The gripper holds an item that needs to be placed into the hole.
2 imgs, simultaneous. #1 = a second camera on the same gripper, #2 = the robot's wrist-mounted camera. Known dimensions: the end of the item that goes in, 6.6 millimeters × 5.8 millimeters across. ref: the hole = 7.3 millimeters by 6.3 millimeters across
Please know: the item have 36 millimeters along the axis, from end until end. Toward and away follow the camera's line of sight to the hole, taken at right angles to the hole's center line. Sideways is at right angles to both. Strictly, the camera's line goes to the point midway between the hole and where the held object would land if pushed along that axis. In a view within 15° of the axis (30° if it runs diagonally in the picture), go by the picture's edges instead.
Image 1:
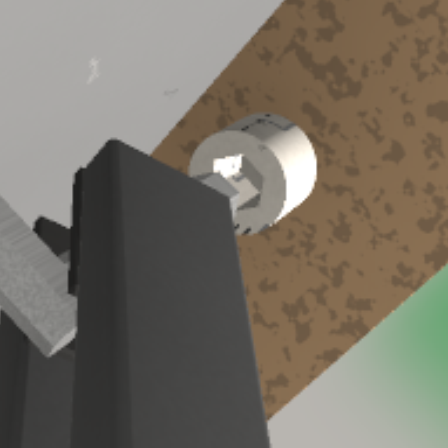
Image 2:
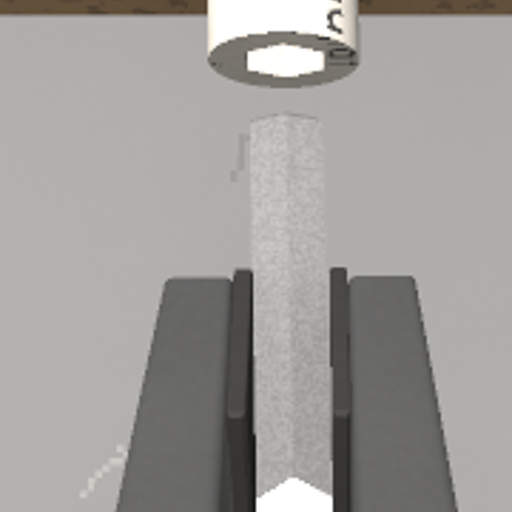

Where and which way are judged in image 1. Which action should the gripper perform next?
It's lined up and straight, so guide it straight in.
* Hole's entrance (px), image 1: (236, 183)
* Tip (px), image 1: (215, 197)
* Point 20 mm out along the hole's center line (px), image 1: (150, 238)
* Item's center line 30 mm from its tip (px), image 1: (64, 294)
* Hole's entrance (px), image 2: (284, 61)
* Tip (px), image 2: (286, 123)
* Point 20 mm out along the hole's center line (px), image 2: (288, 299)
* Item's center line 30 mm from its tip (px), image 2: (295, 494)
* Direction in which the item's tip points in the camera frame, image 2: [-0.04, -0.98, 0.19]
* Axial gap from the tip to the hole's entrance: 5 mm
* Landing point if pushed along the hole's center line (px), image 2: (285, 61)
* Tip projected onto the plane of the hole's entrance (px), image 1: (236, 183)
